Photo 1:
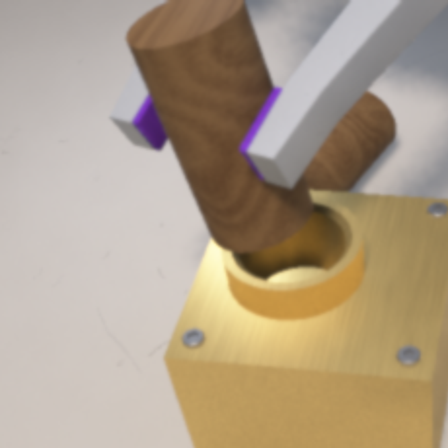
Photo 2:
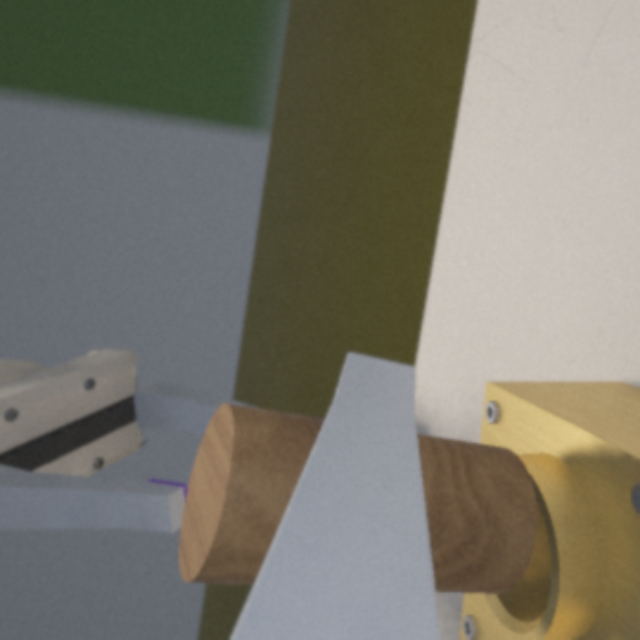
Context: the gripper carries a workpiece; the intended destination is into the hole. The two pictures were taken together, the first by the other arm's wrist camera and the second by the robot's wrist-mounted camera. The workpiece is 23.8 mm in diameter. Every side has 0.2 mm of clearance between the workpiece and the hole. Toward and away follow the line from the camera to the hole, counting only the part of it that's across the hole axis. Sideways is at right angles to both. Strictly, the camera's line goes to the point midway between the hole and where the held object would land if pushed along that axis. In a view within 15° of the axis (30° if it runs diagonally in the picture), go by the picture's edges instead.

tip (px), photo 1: (261, 217)
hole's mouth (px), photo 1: (291, 240)
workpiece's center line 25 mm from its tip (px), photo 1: (225, 125)
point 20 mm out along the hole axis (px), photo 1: (280, 169)
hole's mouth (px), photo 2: (507, 546)
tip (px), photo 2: (495, 516)
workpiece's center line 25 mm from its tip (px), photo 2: (368, 504)
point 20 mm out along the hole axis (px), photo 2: (408, 559)
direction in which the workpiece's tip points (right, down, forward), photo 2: [0.86, 0.28, 0.43]
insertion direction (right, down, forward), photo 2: [0.90, 0.11, 0.43]
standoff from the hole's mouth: 4.7 mm
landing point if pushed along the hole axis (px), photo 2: (517, 514)
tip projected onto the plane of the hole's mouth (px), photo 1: (264, 232)

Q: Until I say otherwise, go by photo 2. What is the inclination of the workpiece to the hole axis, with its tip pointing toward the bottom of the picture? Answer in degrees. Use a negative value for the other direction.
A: 8

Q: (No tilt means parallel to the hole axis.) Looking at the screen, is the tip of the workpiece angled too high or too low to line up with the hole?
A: Too low

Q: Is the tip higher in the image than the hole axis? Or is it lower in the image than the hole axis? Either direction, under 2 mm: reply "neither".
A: higher

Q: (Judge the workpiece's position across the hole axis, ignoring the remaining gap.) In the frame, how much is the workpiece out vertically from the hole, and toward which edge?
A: 5.0 mm, toward the top edge

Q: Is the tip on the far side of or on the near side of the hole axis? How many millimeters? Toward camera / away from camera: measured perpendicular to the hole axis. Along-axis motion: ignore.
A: 4.8 mm to the near side

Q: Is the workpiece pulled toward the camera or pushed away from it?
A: pulled

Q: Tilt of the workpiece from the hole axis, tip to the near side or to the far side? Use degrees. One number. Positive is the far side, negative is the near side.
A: 6
